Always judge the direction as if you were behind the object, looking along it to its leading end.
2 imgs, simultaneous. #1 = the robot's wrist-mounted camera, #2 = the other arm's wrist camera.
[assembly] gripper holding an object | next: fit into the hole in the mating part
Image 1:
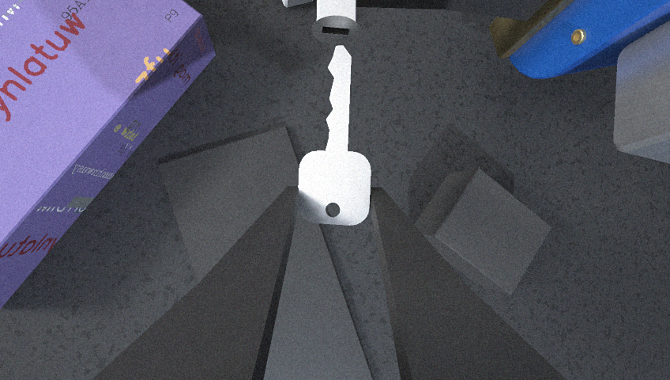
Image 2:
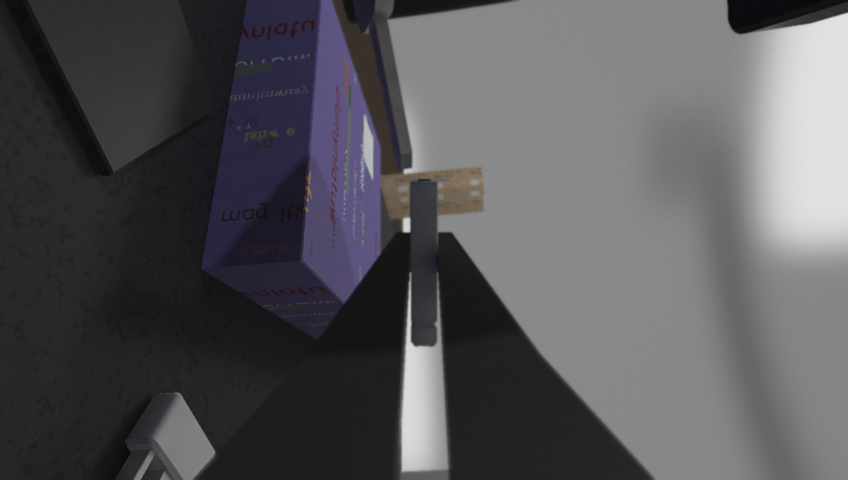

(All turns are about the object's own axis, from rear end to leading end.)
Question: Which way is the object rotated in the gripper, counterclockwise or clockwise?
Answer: Counterclockwise
